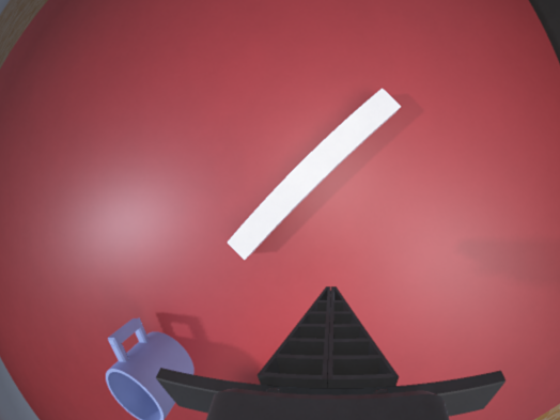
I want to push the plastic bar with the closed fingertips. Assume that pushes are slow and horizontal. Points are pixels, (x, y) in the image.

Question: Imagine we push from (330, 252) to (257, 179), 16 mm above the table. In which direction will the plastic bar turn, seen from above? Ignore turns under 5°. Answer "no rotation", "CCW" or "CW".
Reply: CW
